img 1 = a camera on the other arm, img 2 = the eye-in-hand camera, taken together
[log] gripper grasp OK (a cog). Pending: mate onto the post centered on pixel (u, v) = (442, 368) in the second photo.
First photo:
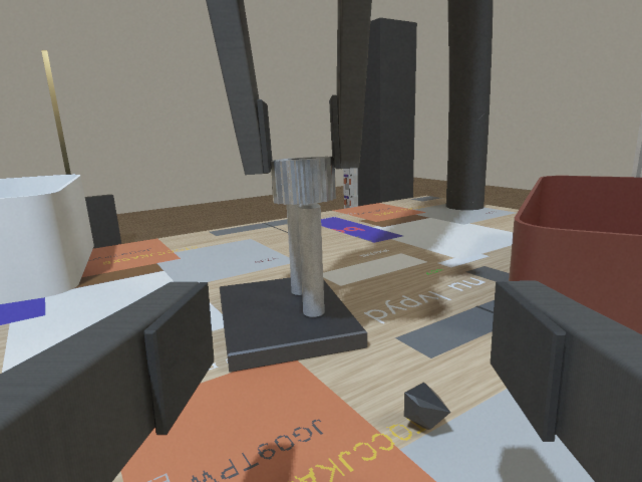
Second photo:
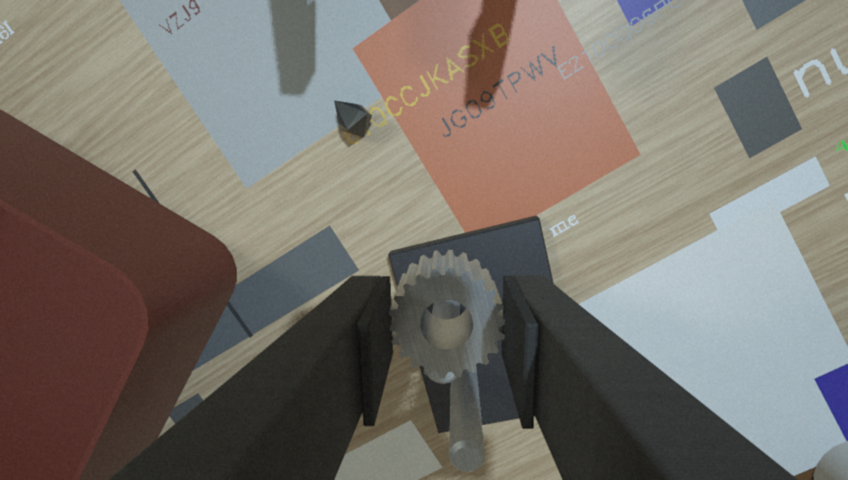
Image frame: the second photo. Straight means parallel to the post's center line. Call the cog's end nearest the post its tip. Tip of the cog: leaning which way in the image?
Left
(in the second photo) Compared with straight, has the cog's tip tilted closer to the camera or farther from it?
Closer to the camera.
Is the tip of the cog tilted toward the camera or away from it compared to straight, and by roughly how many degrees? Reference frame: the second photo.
Toward the camera, 2°
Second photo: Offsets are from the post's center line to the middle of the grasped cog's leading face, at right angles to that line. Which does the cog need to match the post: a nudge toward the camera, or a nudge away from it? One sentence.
It needs a nudge away from the camera.
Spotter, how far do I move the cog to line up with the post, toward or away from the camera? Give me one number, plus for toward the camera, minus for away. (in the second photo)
-26.3 mm
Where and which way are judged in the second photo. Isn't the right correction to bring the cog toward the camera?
No
